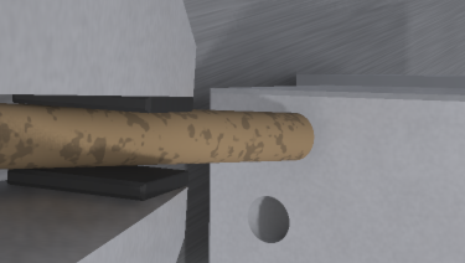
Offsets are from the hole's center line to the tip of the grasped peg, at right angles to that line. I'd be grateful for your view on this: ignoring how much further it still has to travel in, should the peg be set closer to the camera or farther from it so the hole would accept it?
farther
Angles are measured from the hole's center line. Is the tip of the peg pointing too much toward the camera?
Yes
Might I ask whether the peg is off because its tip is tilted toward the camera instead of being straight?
Yes
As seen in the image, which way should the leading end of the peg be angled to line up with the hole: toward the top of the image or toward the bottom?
top
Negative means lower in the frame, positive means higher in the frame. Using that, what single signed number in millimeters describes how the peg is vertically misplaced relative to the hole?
+11.6 mm
